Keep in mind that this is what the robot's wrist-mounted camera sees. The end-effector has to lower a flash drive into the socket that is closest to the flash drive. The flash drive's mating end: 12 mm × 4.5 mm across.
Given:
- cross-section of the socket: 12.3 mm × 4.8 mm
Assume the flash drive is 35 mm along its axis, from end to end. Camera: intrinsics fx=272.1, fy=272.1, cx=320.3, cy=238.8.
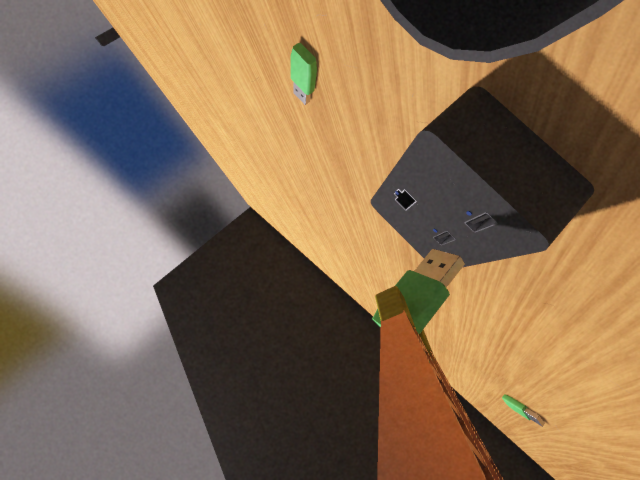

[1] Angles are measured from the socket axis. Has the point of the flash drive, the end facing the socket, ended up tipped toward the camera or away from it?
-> Toward the camera

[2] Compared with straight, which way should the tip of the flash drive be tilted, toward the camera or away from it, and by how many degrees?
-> Away from the camera, 4°

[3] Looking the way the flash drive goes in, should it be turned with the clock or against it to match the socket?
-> Against it

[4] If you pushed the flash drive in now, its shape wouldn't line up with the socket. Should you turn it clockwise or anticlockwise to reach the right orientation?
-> Turn it anticlockwise.

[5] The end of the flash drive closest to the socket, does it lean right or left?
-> It leans left.

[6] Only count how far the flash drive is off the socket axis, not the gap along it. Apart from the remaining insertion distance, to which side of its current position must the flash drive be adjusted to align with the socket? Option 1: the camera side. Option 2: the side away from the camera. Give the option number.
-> 1

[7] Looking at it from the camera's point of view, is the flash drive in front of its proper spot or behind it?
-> behind

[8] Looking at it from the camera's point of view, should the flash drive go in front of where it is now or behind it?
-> front
